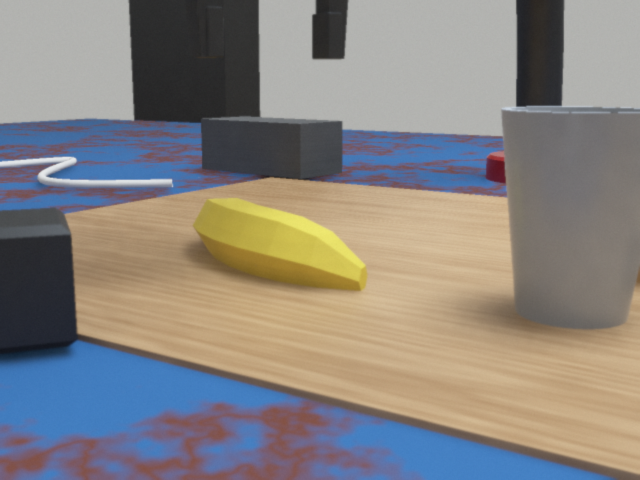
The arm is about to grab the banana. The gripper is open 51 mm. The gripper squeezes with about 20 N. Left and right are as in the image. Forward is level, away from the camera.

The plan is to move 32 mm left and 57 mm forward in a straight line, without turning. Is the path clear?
Yes
